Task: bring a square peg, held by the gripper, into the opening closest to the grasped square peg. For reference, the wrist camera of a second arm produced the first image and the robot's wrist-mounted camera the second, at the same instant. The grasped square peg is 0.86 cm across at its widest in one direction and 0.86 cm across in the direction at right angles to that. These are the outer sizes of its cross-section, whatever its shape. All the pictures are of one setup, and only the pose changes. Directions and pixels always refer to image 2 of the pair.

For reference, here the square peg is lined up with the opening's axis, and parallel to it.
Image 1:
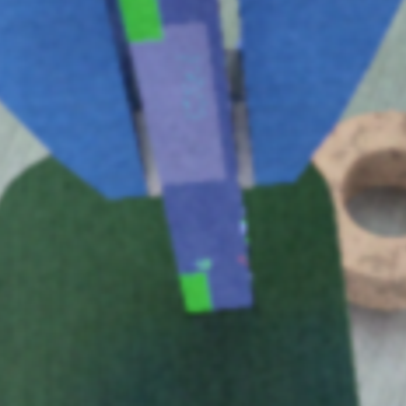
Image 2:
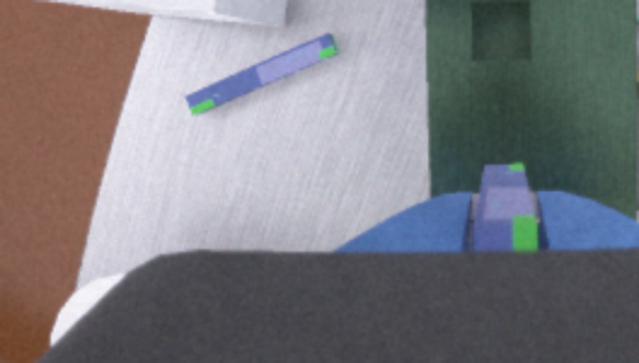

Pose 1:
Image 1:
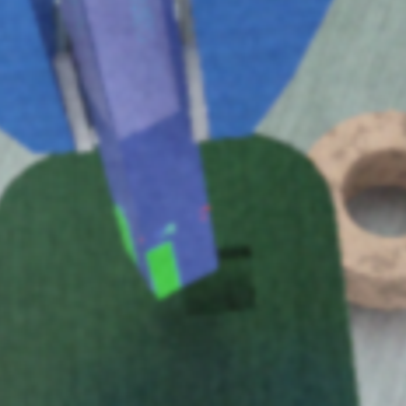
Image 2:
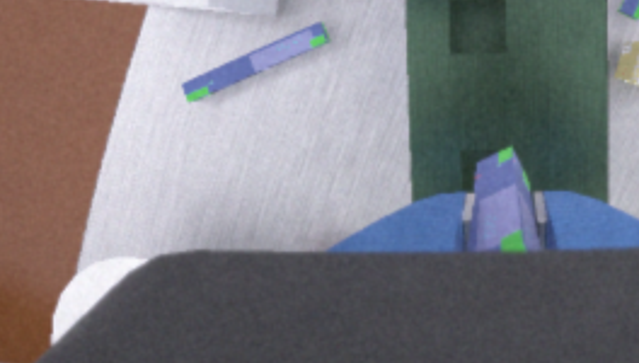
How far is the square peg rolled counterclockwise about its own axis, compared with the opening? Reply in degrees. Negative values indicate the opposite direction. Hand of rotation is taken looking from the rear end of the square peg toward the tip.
25
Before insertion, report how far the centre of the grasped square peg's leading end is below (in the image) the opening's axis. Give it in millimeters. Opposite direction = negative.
-1
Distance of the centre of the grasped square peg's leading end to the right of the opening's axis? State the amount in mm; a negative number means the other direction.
5
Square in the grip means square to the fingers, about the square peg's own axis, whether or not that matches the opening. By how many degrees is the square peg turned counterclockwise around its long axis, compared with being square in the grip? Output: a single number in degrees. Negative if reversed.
25
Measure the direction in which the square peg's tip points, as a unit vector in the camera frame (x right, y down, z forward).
[0.01, -0.19, 0.98]

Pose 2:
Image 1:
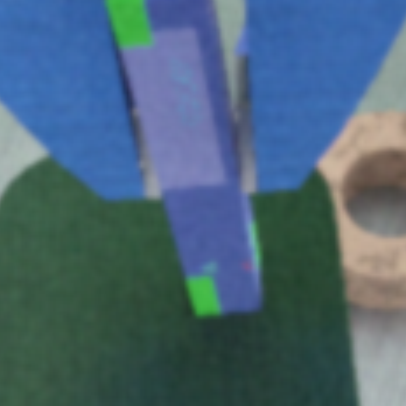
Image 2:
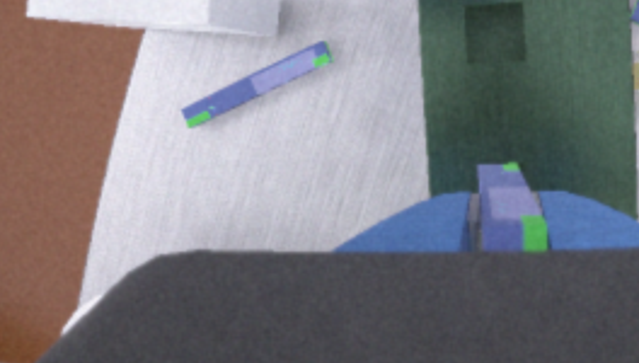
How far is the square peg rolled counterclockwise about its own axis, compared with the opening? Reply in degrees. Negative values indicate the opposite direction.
-2
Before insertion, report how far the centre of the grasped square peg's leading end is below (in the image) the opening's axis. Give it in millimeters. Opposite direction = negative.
-1
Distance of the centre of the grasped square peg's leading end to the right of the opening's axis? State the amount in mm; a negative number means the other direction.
-1
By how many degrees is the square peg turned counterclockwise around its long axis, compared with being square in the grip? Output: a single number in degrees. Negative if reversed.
0
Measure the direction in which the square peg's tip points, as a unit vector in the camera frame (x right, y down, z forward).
[-0.02, -0.09, 1.00]

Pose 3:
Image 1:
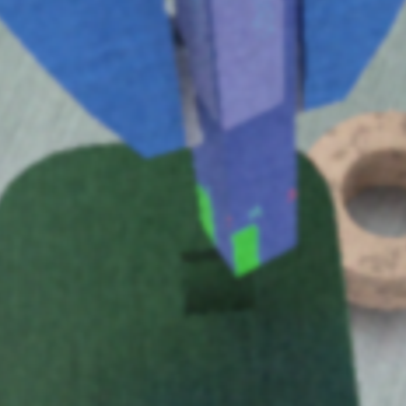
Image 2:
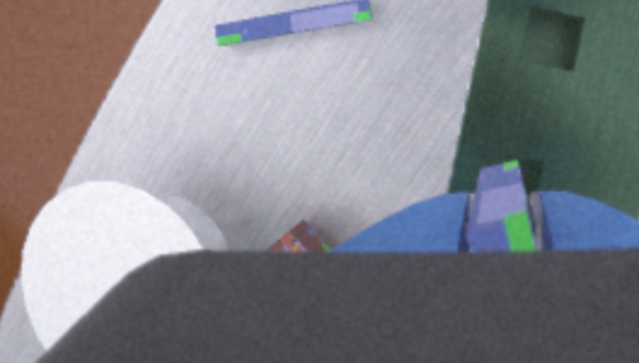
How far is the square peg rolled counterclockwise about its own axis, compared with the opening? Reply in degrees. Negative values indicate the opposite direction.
26
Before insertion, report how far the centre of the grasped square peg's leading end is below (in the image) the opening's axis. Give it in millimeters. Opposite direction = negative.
-1
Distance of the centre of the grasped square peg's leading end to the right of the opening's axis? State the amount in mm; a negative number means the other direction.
-5
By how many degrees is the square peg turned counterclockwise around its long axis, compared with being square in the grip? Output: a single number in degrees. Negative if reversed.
12
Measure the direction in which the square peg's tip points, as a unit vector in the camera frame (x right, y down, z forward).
[0.02, -0.10, 1.00]

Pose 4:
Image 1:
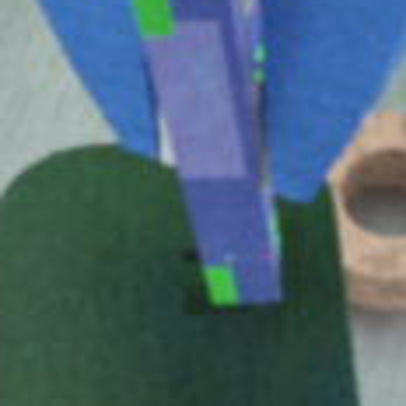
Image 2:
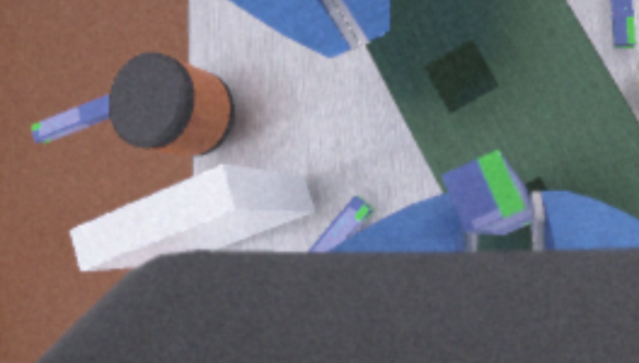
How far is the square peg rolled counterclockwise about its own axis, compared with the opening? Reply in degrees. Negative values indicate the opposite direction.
-5
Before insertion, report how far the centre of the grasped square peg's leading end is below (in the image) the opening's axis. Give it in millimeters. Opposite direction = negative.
1
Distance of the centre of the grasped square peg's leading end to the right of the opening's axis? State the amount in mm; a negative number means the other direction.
-4
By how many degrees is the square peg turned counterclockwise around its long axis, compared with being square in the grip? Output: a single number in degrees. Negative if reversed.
23
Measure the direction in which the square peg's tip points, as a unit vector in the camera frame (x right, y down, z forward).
[0.10, 0.13, 0.99]

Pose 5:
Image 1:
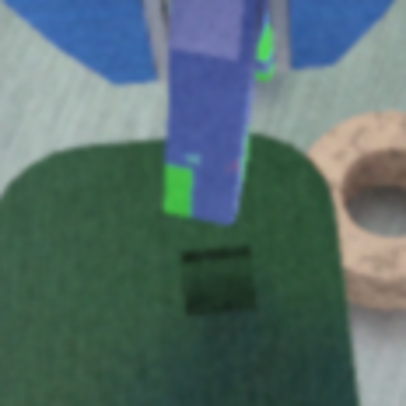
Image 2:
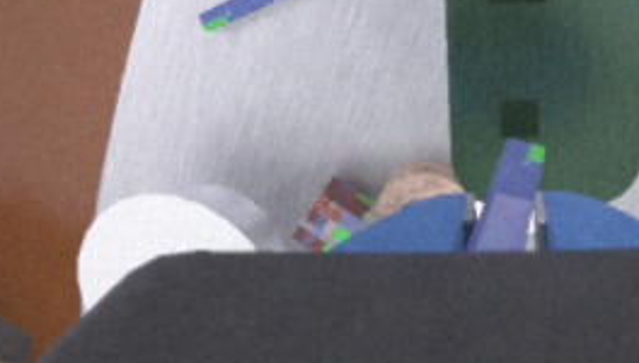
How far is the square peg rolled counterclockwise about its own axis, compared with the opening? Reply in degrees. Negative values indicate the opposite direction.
-15
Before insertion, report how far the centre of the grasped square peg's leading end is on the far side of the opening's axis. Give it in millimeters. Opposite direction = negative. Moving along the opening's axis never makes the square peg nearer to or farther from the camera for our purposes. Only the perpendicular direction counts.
6
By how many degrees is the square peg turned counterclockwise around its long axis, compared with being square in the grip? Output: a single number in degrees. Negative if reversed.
-15
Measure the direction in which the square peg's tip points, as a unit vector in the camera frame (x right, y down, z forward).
[0.13, -0.29, 0.95]
